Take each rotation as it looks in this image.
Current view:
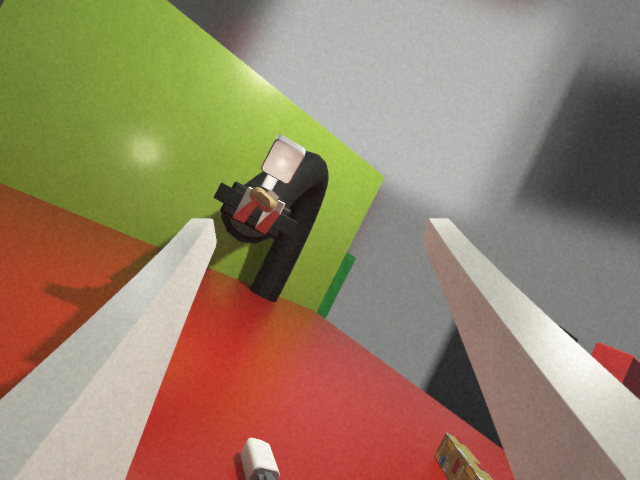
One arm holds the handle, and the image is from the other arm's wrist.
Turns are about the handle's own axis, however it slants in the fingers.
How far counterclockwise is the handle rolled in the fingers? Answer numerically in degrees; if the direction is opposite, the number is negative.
-15.8

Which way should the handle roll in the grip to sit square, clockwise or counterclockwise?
counterclockwise

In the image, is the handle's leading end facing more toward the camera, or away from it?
toward
